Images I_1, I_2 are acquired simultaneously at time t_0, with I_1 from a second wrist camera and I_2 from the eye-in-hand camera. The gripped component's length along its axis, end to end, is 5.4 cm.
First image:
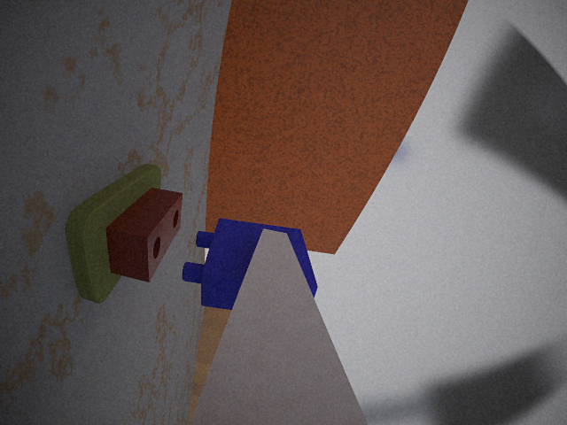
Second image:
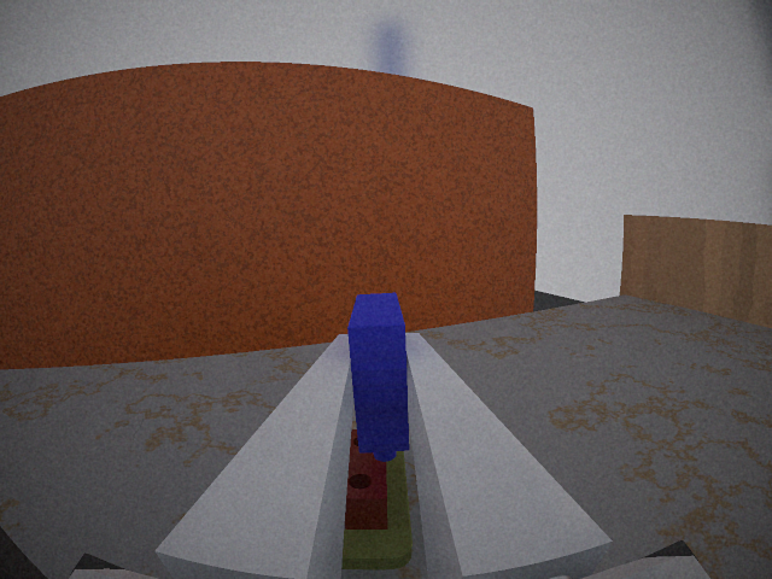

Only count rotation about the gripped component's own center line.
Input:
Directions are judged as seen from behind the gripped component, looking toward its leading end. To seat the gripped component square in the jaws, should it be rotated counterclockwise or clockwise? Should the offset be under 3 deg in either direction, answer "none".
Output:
none
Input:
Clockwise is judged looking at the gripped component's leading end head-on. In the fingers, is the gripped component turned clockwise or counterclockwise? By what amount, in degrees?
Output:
0 deg
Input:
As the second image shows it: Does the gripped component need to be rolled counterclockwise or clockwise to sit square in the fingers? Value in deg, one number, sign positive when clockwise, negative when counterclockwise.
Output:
0
